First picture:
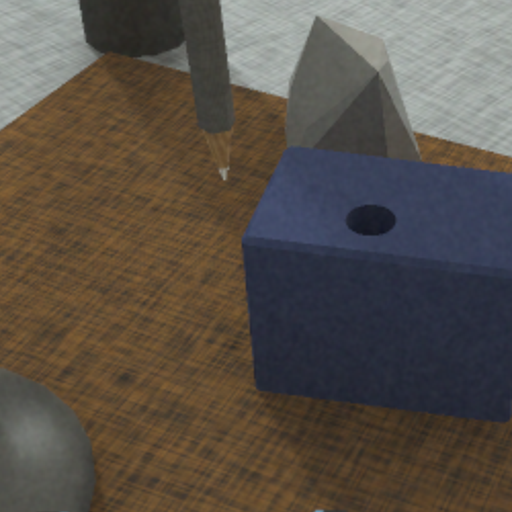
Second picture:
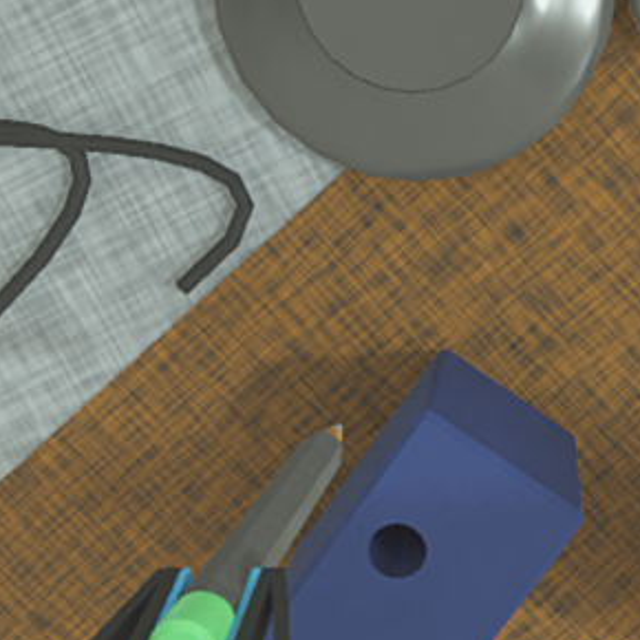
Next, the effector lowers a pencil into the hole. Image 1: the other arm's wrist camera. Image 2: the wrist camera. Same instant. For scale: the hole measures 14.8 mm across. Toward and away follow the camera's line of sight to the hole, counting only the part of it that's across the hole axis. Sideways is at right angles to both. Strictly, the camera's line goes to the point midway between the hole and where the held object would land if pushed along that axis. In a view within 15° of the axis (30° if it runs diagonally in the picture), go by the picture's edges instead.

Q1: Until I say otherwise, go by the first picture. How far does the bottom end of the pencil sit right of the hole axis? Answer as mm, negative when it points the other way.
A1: -38.5
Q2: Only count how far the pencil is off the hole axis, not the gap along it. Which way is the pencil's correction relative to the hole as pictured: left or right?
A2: Right
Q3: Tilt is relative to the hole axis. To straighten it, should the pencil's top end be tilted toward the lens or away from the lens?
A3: Away from the lens, 1.9 degrees.
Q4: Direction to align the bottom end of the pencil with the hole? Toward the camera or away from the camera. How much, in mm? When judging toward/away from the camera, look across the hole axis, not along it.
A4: away, 21.6 mm
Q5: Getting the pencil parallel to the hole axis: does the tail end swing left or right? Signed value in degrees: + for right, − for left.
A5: +1.5
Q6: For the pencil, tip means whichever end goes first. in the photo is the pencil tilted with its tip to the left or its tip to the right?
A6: right
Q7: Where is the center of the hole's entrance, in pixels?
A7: [370, 220]
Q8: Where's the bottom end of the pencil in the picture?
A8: [224, 179]
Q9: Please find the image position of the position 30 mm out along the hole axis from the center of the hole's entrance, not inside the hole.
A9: [370, 135]
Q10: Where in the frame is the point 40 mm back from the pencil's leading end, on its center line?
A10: [205, 42]
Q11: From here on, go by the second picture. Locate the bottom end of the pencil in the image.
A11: [339, 426]
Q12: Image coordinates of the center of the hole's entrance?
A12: [397, 551]
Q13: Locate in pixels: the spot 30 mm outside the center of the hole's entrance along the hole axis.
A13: [381, 607]
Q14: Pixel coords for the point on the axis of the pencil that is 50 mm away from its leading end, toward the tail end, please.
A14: [282, 508]
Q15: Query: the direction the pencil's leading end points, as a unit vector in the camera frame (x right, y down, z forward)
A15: [0.00, -0.14, 0.99]
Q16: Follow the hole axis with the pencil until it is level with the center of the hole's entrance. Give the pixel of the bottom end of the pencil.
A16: [362, 384]
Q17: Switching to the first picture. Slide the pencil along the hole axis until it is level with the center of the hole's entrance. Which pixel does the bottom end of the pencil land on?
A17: [234, 275]
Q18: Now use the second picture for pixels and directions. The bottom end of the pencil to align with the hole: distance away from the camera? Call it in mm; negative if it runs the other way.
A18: +37.7
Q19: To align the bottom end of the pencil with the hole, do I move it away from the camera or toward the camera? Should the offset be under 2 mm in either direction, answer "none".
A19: away
